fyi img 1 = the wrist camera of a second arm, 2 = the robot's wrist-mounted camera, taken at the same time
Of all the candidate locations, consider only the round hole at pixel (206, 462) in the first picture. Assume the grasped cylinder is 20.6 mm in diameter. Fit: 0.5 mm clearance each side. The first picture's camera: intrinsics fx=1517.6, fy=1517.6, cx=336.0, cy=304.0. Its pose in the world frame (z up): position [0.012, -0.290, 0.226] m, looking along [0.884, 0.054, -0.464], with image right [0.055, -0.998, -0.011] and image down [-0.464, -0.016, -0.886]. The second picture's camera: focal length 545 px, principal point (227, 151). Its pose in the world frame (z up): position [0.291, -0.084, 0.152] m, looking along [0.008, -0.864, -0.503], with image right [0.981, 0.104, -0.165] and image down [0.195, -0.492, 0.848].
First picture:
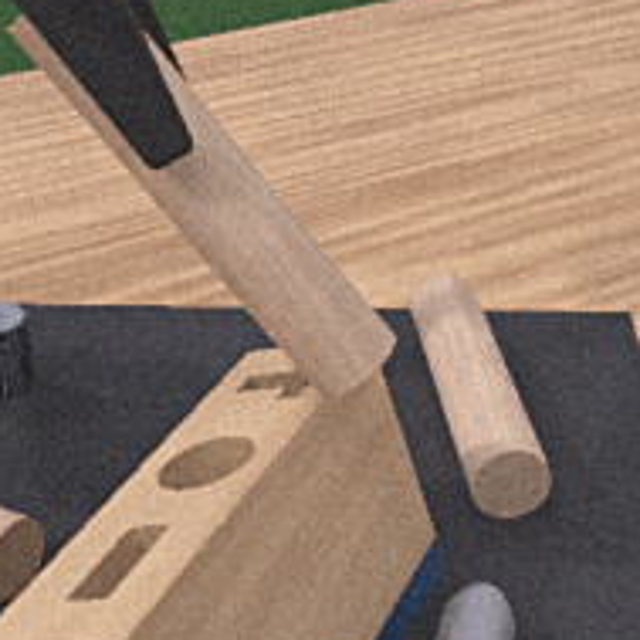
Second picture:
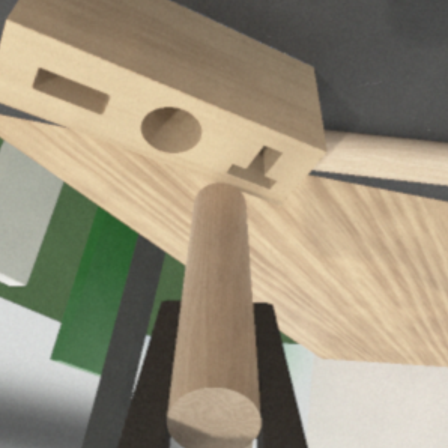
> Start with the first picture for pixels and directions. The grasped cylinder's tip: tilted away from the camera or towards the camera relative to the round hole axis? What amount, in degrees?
Towards, 3.7°
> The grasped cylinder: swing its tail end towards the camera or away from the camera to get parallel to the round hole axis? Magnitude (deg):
Towards, 3.7°
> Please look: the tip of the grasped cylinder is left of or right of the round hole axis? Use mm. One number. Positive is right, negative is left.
37
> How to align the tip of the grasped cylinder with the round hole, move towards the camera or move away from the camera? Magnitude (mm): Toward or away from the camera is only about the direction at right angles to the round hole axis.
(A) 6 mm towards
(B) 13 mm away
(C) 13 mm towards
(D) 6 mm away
C
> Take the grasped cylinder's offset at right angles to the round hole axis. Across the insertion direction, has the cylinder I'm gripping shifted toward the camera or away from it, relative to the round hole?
It has shifted away from the camera.
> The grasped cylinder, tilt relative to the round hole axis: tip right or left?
Right
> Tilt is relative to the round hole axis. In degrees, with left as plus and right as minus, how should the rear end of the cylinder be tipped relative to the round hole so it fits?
-20.3°
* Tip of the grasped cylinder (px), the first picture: (357, 365)
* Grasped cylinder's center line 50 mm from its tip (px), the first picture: (208, 188)
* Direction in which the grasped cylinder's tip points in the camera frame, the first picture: [0.61, 0.74, 0.27]
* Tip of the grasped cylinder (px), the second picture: (219, 206)
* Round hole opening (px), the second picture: (171, 130)
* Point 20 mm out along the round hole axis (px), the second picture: (165, 171)
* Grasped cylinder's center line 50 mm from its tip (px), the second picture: (217, 284)
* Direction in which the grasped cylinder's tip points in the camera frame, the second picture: [0.00, -0.38, 0.92]
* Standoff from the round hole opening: 4 mm
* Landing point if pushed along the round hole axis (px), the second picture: (220, 199)
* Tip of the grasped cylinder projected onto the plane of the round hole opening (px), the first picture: (362, 381)
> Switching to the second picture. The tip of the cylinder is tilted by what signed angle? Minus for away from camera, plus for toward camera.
-20.6°
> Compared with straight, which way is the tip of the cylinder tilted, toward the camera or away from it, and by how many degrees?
Away from the camera, 20.6°
